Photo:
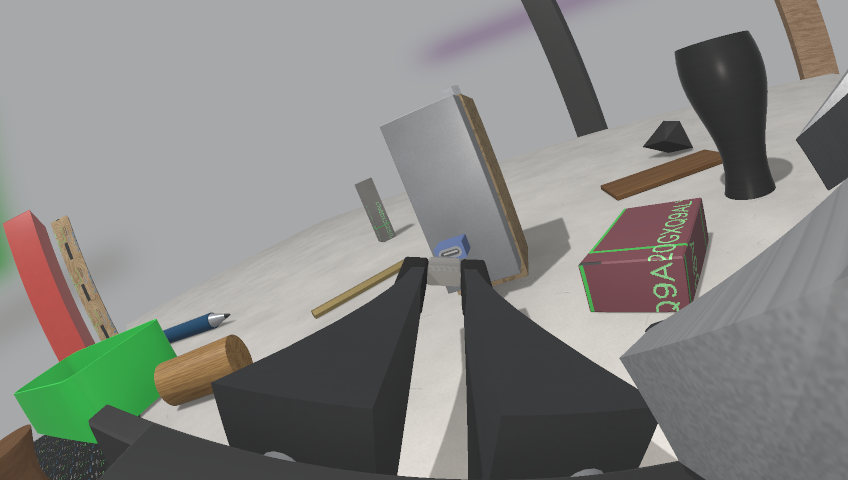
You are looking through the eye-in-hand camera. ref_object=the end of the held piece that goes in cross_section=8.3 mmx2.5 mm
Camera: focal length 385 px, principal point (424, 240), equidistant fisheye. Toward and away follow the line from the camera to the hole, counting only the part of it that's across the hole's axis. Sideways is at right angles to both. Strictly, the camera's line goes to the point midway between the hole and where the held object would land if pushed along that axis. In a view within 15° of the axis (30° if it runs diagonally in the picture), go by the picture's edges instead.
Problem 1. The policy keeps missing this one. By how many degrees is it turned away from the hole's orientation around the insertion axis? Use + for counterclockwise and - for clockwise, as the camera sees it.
-24°
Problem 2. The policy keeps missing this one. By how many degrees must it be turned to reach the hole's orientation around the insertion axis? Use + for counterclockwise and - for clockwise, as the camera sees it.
24°
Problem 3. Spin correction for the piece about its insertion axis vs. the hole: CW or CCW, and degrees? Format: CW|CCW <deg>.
CCW 24
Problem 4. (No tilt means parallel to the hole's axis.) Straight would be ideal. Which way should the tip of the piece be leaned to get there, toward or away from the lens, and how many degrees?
Toward the lens, 9°
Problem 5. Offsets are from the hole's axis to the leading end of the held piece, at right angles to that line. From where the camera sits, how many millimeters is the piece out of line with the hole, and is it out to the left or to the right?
0.8 mm, to the left
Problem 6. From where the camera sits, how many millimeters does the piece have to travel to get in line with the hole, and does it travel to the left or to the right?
0.8 mm, to the right
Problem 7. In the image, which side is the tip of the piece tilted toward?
Left
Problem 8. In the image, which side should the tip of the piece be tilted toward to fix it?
Right
